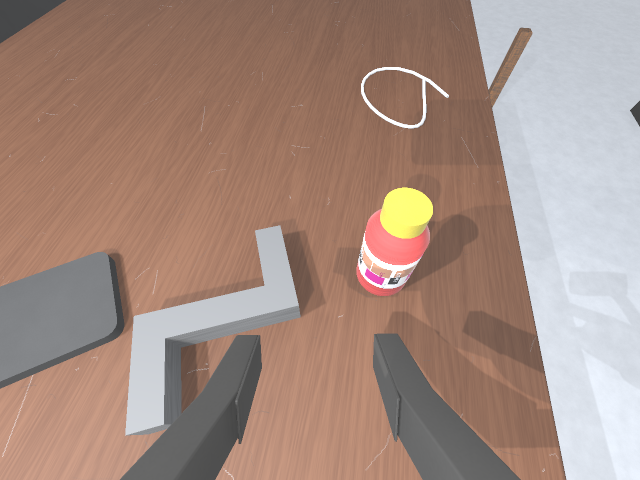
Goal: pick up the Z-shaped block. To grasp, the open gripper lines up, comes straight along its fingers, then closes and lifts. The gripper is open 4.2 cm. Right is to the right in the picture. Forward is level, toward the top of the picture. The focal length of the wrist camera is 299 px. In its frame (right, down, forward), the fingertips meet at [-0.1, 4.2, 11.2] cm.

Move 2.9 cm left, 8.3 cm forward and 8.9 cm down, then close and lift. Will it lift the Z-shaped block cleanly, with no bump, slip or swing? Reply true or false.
true
